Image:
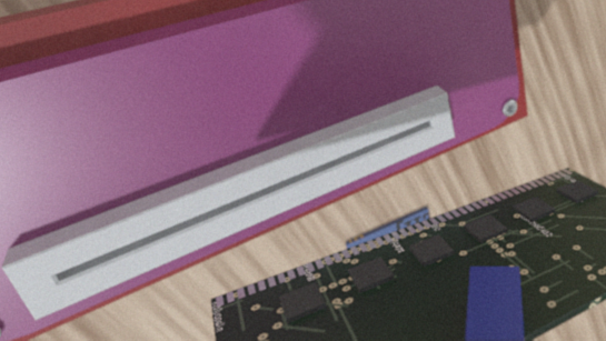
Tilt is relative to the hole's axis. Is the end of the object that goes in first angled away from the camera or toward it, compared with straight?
away

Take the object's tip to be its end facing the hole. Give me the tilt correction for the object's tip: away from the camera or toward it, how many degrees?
Toward the camera, 8°

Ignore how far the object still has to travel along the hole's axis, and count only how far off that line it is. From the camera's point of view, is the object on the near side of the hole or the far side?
The far side.

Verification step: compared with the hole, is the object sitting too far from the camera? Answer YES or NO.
YES

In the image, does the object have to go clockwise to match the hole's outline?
No.

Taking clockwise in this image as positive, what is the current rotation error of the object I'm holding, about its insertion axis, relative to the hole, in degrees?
+8°

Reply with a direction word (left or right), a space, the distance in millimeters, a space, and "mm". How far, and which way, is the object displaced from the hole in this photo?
right 26.4 mm

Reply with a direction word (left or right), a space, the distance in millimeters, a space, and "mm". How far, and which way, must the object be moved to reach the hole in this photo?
left 26.4 mm

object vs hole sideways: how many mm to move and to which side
26.4 mm, left
